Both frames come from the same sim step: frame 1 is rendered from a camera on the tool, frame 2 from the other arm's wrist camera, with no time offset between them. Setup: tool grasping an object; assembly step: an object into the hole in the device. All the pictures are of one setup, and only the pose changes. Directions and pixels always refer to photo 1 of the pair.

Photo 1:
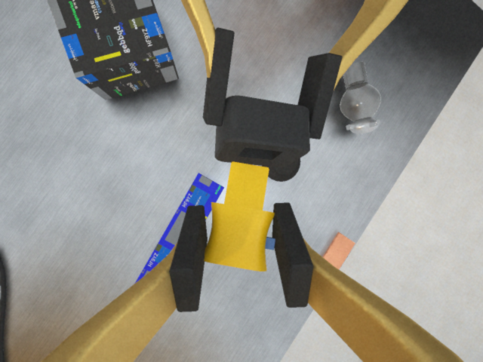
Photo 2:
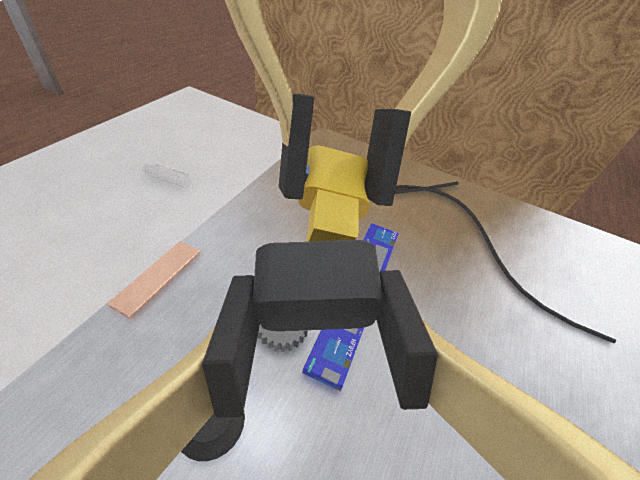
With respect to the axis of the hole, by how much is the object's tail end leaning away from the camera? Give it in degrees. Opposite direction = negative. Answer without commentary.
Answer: +4.0

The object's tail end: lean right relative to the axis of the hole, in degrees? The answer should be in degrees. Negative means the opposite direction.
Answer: -8.3

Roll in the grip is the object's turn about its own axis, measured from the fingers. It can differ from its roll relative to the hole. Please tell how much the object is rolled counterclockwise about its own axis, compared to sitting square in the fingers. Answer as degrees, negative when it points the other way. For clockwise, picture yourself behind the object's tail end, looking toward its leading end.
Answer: +1.0

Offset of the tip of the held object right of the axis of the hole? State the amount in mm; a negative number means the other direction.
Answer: -4
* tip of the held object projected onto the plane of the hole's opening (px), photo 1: (250, 153)
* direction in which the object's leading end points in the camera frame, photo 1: [0.17, -0.98, 0.13]

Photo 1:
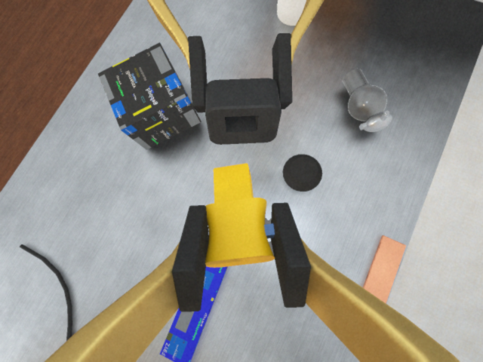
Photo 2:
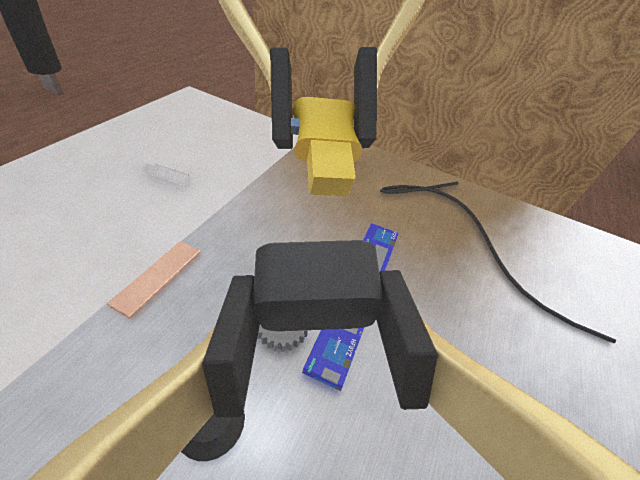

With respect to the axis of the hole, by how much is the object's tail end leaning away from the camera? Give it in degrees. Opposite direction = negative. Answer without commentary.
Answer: -1.7

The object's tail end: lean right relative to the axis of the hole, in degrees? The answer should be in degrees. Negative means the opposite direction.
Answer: +1.4

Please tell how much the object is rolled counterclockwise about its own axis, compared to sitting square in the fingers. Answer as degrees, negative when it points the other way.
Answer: +9.0

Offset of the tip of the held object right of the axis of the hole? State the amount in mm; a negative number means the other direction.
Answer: -6
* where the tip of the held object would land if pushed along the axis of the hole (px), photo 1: (230, 122)
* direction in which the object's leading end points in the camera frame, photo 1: [-0.08, -0.87, 0.48]

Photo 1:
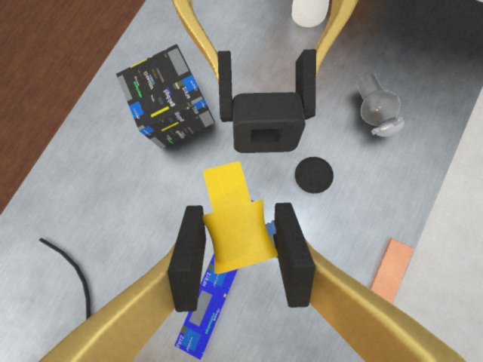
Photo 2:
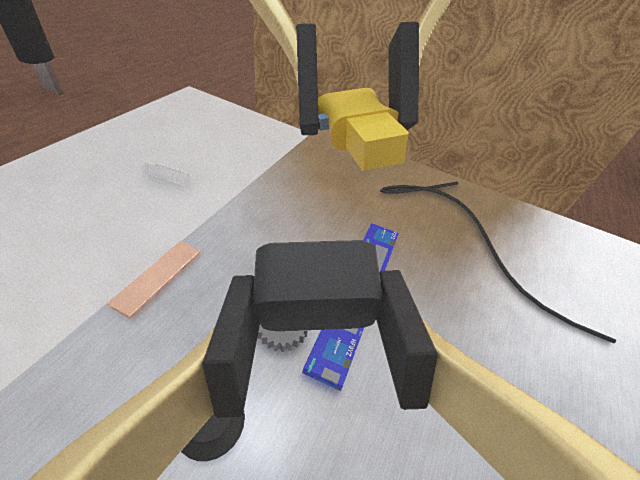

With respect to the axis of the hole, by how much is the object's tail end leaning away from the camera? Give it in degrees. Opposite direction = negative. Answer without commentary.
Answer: +17.4

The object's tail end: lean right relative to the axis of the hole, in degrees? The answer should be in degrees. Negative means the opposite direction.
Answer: +12.6

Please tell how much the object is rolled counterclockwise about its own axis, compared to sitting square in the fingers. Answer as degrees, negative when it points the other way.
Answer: -2.0

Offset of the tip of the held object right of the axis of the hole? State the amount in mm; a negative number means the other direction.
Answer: -23
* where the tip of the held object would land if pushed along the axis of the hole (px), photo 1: (221, 114)
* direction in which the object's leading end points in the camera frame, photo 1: [-0.26, -0.95, 0.14]

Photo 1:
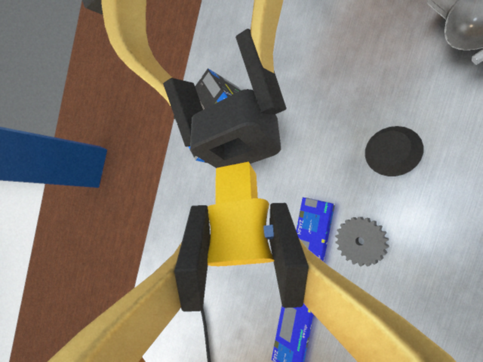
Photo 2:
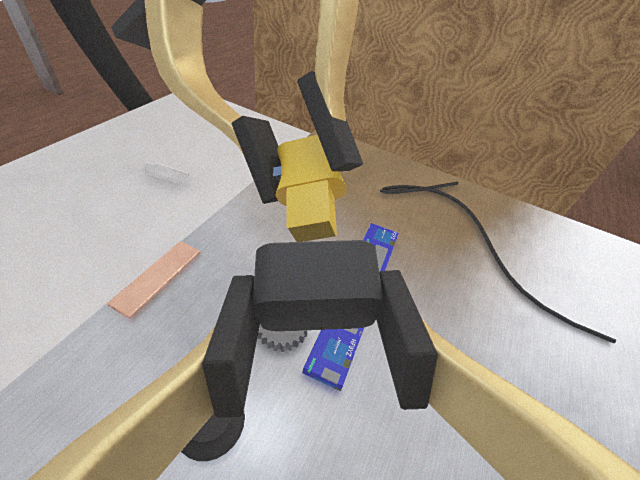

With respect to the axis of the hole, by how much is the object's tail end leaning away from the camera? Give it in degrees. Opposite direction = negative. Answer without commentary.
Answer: 0.0

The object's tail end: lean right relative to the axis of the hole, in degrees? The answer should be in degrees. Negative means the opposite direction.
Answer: 0.0

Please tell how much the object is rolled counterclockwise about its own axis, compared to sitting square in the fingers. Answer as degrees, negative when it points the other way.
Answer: +18.9

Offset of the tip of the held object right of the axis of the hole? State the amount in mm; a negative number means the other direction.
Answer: +2
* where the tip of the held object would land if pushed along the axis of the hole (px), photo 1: (235, 149)
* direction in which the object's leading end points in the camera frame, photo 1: [-0.04, -0.90, 0.43]

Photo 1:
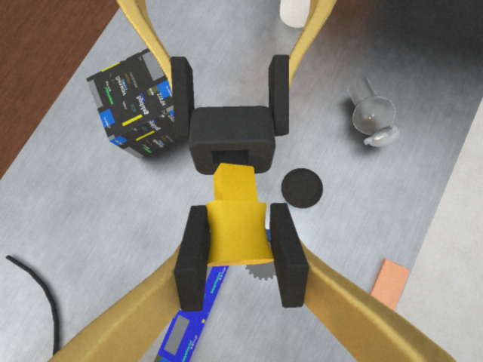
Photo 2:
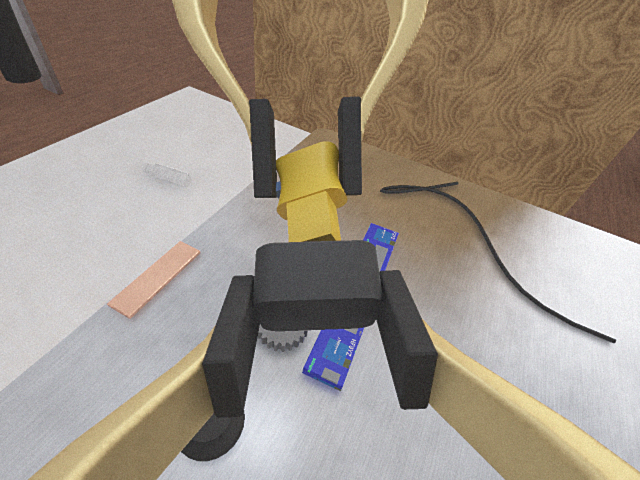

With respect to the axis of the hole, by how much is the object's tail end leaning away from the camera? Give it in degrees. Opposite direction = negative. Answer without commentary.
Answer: +0.2

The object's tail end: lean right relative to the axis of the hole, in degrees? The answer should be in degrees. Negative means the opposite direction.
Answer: +3.4

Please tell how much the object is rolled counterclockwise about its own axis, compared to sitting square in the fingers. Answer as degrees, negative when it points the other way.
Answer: -21.3

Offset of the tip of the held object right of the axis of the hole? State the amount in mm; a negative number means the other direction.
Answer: +1
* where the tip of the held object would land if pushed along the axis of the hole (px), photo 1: (232, 159)
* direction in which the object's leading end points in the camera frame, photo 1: [-0.09, -0.90, 0.42]
